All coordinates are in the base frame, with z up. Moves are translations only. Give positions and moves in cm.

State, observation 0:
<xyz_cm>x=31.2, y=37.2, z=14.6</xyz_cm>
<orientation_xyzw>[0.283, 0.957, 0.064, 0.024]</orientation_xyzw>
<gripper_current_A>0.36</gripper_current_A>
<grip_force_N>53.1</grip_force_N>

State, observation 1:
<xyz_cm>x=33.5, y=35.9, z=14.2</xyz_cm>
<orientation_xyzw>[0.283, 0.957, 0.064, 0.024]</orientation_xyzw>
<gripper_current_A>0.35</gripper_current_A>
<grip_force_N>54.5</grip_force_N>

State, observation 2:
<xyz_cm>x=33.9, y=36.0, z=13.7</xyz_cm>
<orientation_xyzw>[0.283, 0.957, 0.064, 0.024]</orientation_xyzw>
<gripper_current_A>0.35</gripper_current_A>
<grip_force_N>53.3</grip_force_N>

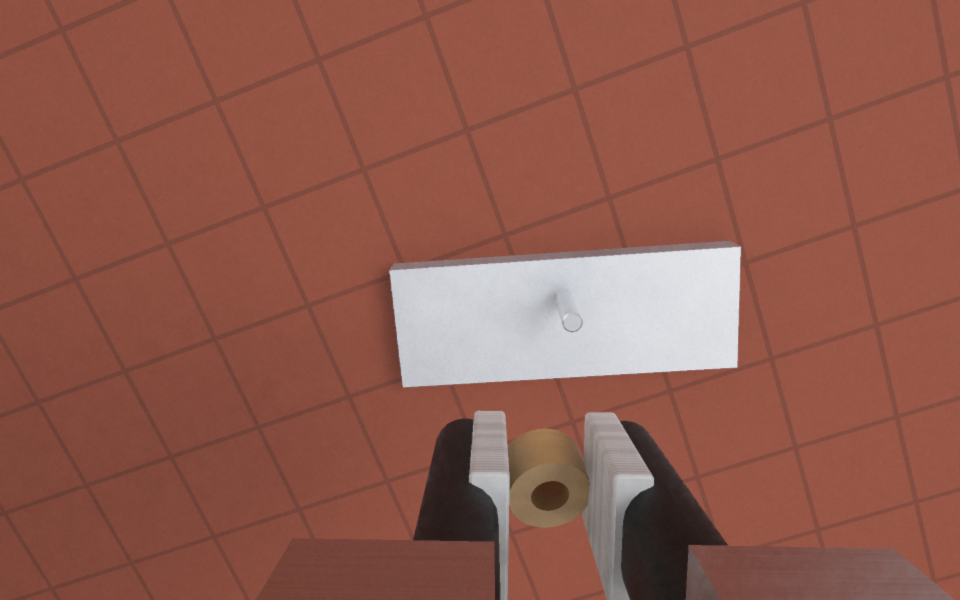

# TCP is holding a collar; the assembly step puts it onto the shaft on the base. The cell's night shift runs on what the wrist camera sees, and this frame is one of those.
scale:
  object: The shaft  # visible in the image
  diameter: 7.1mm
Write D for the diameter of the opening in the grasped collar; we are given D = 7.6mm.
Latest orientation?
[0.283, 0.957, 0.064, 0.024]

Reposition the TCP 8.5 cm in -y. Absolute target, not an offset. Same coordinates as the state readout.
x=33.9, y=27.5, z=13.7
